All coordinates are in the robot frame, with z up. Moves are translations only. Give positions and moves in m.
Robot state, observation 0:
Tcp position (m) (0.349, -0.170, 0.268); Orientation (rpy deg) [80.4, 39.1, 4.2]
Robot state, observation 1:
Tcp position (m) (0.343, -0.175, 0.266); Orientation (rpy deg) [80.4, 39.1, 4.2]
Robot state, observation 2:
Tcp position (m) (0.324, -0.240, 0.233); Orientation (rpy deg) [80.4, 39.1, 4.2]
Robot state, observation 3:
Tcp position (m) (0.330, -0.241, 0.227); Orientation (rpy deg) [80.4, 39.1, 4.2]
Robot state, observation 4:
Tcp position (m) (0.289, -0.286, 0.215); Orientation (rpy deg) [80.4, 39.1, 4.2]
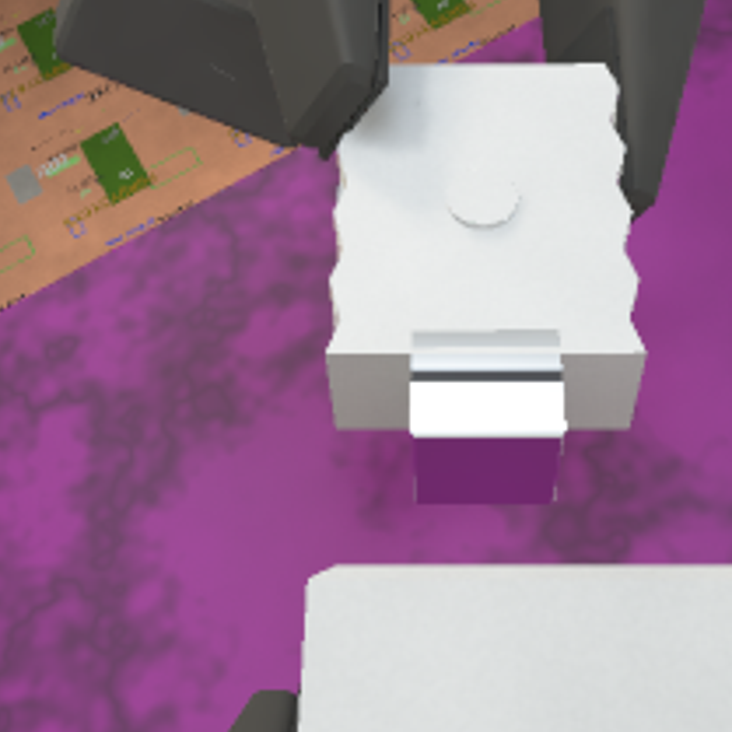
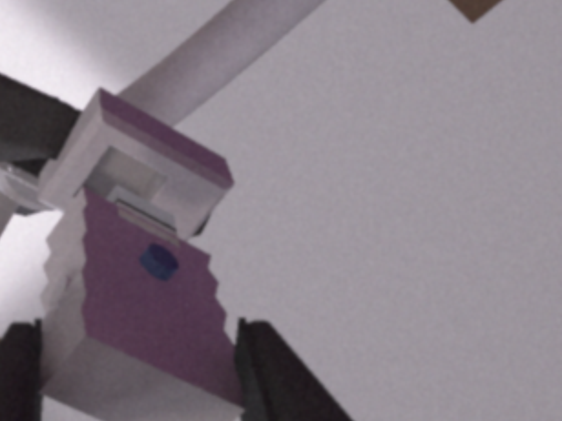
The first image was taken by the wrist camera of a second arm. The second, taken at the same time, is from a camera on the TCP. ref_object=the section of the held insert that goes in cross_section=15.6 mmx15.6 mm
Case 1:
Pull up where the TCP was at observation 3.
(0.330, -0.241, 0.227)
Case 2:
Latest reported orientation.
[80.4, 39.1, 4.2]
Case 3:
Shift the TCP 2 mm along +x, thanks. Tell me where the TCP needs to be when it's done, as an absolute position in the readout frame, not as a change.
(0.291, -0.286, 0.215)
